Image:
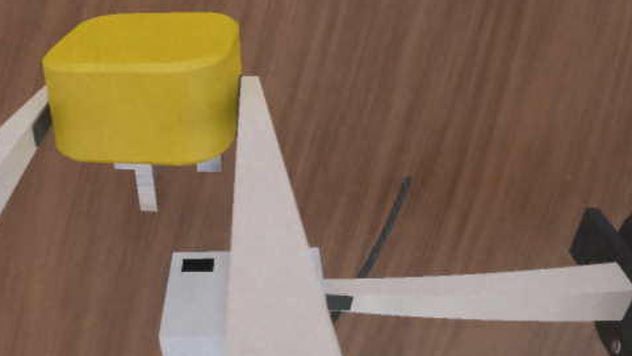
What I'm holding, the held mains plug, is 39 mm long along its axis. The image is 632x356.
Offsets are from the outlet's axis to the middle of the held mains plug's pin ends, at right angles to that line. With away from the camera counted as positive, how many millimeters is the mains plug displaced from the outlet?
28 mm

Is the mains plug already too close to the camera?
No

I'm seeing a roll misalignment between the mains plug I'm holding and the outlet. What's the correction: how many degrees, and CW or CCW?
6° CCW

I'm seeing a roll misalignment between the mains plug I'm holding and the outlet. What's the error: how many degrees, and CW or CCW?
6° CW

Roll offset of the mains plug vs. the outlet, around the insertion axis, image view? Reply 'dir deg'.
cw 6

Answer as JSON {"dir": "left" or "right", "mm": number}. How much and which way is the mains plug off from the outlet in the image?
{"dir": "left", "mm": 17}
